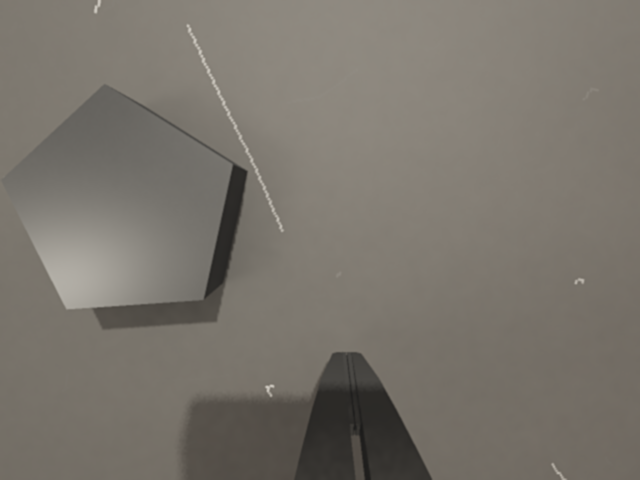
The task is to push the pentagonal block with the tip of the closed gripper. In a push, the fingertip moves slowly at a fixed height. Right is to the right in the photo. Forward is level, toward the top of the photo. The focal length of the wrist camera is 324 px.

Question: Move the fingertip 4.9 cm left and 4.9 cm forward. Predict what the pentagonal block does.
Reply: It slides, and turns counterclockwise by about 10° (seen from above).

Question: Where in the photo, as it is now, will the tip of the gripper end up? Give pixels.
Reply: (193, 209)
